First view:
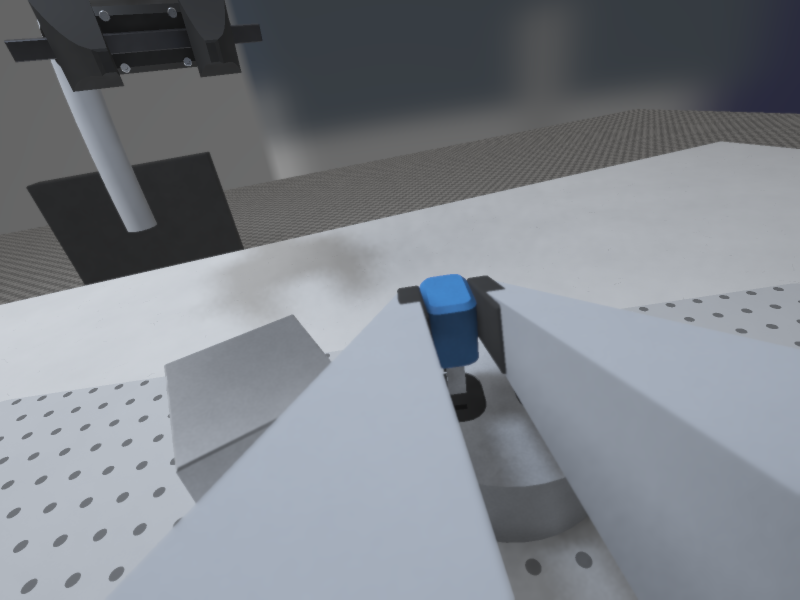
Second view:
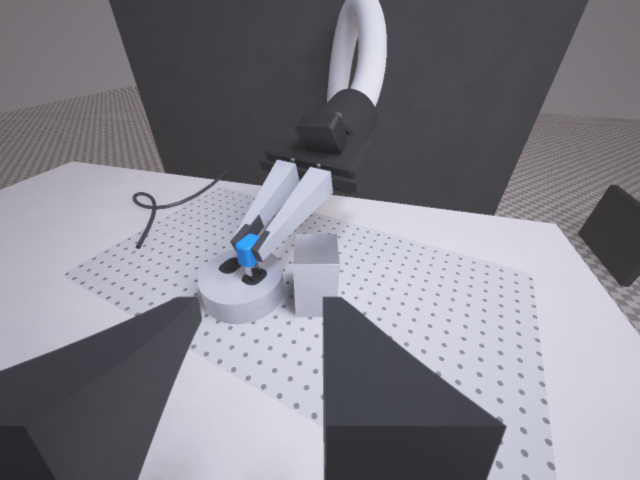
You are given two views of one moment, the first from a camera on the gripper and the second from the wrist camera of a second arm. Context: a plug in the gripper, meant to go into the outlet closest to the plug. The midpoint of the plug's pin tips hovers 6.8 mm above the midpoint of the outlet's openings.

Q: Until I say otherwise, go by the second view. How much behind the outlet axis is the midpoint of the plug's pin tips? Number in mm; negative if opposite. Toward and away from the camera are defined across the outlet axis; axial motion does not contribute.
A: -0.2
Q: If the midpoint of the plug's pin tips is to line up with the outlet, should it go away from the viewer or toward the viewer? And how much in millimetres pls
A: 0.2 mm away
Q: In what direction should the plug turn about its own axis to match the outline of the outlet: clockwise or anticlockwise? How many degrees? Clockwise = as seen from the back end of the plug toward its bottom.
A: 3 degrees clockwise
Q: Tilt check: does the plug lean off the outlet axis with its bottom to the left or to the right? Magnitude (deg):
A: 0 degrees
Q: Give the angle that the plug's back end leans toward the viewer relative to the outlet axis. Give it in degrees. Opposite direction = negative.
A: 0
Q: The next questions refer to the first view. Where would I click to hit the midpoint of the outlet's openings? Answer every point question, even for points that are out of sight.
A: (455,395)
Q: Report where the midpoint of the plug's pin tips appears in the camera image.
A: (454,381)
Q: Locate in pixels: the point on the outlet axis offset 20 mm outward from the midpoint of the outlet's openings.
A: (451,354)
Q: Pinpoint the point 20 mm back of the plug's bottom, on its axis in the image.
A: (450,338)
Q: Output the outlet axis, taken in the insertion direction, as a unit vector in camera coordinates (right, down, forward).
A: [0.14, 0.86, 0.49]
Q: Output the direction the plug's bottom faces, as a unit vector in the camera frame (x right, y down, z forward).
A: [0.14, 0.86, 0.49]
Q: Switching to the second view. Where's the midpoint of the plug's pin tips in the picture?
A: (253,271)
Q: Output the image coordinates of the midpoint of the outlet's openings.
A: (254,276)
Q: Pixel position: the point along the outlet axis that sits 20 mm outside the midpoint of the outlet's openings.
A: (252,261)
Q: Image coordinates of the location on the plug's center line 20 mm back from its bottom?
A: (250,256)
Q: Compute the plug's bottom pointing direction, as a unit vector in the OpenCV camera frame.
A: [-0.01, 0.80, 0.60]
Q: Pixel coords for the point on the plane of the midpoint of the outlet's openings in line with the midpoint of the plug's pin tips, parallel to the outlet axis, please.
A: (254,276)
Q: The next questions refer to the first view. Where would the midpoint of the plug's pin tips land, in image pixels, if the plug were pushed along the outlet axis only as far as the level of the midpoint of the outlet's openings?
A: (455,394)
